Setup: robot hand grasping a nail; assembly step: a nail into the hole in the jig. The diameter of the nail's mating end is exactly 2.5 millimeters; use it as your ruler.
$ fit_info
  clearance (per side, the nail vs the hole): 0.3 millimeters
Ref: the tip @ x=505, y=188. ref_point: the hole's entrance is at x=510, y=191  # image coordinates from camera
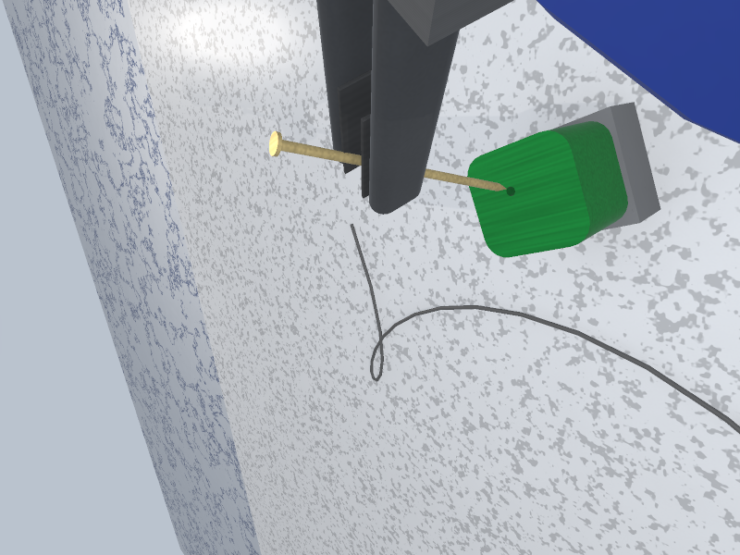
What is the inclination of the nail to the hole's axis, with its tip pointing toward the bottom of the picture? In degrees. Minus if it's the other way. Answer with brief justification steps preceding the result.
Tip at x=505, y=188
50 mm back along its center line: x=374, y=163
If it were straight, that would be at x=398, y=225
The difference has a component of 68.6 px toward the top of the picture
At about 3.99 px/mm, that's 68.6 / 3.99 = 17.2 mm
Its rear end leans asin(17.2 / 50) = 20° that way, so its tip points toward the bottom of the picture
Answer: 20

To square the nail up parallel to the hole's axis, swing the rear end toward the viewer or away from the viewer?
Toward

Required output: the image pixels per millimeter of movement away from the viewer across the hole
2.8

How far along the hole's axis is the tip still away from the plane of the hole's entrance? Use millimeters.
2.3 mm

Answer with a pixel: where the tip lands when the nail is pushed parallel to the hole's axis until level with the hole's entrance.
x=509, y=187
